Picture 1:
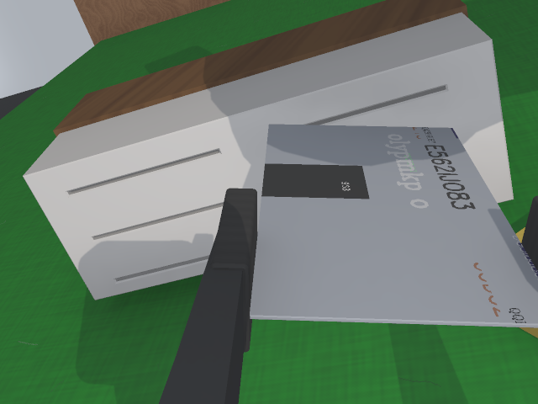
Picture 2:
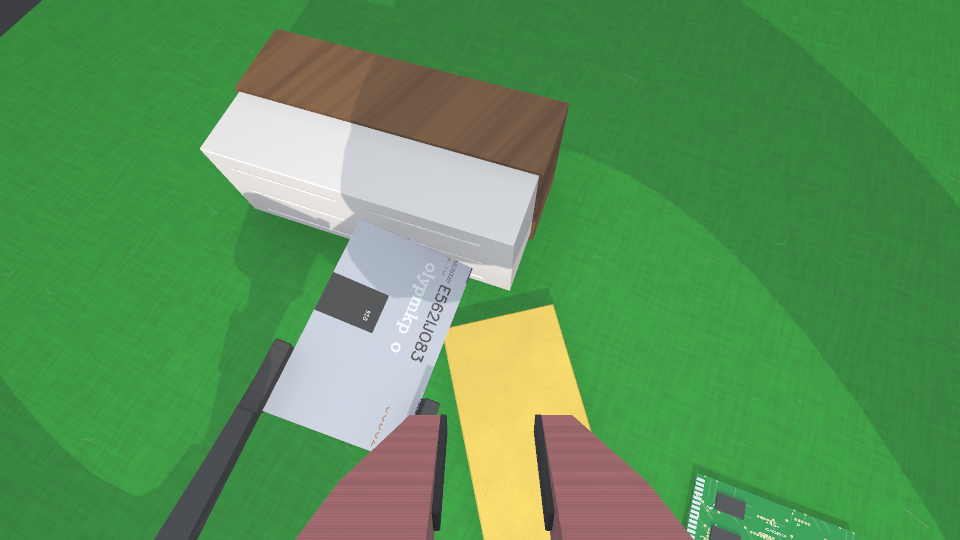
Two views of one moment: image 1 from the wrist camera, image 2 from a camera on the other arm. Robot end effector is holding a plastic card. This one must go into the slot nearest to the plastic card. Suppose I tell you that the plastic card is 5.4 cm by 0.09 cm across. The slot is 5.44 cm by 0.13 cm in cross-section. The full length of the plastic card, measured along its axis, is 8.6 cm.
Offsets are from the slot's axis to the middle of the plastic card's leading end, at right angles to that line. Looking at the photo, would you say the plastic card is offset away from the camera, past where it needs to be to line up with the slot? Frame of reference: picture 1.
Yes

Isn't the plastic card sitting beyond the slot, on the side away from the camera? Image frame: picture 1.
Yes

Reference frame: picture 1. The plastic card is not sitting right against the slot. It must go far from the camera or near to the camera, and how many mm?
Near to the camera, by 2 mm.

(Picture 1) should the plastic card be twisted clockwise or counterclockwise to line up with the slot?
counterclockwise
